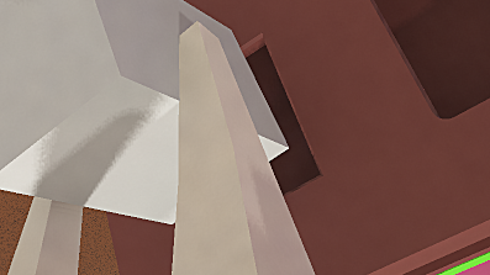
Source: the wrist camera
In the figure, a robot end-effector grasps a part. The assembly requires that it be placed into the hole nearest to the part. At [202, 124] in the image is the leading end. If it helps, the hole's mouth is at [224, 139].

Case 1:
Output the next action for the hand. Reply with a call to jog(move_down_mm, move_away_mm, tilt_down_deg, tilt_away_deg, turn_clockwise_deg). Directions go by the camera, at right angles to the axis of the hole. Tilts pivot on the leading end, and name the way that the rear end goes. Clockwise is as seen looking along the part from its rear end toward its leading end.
jog(1.3, 0.6, 1, 1, 4)

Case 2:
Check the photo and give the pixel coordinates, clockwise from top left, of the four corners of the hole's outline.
[149, 111], [261, 36], [318, 173], [187, 245]

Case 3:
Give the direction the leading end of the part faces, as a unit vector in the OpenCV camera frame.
[0.61, 0.32, 0.73]

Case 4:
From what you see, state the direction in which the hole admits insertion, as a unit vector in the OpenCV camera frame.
[0.63, 0.31, 0.71]

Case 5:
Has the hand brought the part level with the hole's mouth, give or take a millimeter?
no

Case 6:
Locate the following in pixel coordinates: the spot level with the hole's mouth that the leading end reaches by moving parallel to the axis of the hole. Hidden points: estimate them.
[228, 134]

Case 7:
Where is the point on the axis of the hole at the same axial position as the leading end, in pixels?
[198, 129]
